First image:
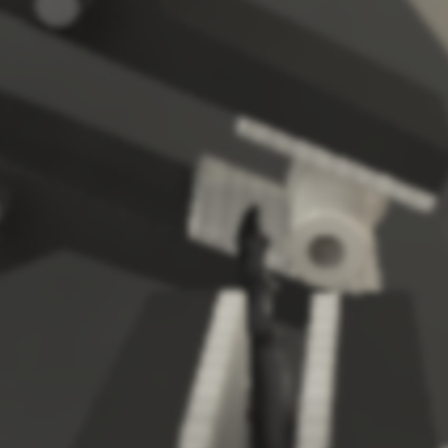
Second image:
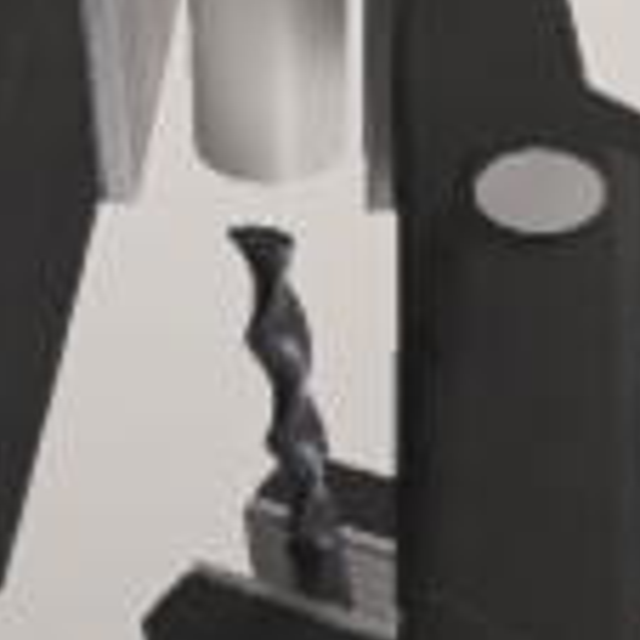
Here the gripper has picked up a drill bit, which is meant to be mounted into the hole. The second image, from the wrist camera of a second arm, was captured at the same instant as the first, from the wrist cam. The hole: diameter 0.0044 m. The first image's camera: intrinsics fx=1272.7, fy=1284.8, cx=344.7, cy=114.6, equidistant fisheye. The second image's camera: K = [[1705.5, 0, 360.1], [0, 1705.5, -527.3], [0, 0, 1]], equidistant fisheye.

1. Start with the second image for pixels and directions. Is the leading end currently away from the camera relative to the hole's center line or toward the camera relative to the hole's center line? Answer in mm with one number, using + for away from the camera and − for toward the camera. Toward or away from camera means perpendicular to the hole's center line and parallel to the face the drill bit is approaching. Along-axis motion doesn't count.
-8.9

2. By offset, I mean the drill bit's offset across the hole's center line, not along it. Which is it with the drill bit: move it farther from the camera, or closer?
Move it farther from the camera, 8.9 mm.

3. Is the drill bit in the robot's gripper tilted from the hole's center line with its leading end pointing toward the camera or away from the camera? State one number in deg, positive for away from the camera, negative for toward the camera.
-9

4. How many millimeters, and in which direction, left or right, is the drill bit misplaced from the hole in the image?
0.8 mm, left
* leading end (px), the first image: (252, 219)
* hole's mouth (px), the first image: (326, 251)
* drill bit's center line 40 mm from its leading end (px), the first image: (271, 422)
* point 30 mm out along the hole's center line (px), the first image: (298, 398)
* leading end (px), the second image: (259, 236)
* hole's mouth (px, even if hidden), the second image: (271, 147)
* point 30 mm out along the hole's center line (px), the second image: (281, 490)
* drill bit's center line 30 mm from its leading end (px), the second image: (311, 533)
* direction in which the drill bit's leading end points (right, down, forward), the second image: [-0.08, -0.95, -0.31]
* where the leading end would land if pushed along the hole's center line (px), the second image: (259, 228)
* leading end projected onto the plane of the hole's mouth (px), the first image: (253, 217)

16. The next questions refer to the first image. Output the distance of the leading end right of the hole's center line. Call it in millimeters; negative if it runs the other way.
-8.8

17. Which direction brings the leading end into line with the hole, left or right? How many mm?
right, 8.8 mm
